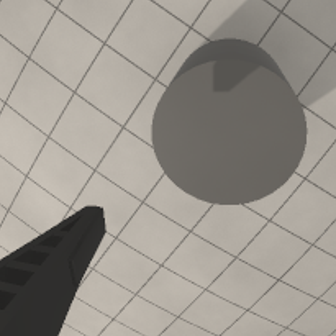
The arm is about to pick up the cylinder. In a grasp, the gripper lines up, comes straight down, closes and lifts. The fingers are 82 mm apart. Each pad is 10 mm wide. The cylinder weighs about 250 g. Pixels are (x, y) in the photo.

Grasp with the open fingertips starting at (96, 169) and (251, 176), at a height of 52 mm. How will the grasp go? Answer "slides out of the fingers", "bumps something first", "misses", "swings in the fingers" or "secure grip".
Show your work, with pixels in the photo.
Way in: a finger hits the cylinder at (256, 191).
Answer: bumps something first
